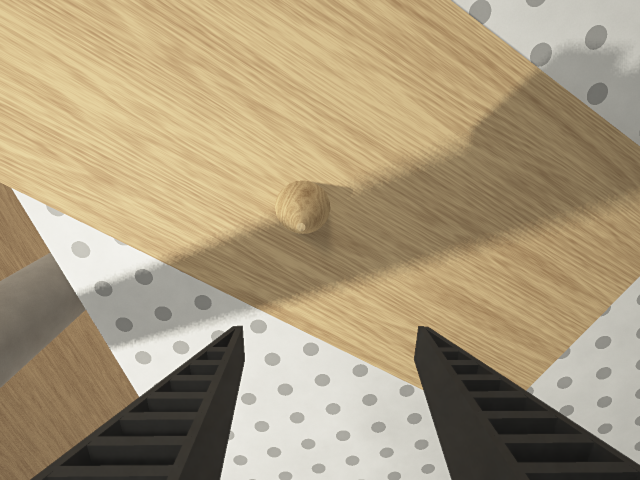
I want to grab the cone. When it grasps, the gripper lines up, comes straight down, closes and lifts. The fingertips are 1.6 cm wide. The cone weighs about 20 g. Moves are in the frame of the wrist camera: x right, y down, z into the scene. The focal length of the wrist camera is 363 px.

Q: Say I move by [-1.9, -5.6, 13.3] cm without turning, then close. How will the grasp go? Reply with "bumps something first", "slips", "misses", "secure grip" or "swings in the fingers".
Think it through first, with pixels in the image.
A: Open fingertips: [255, 219] and [344, 220]
Their height above the table: 3.2 cm
Way in: clear.
The fingers overlap it by 1.9 cm from their tips.
Width at the pads: 2.0 cm
Once gripped, the pads press on it about 20° from head-on.
Weight: about 20 g
Center of mass: [302, 212], 0.0 cm horizontally from the middle of where it's gripped
The pads can hold that.
Answer: secure grip
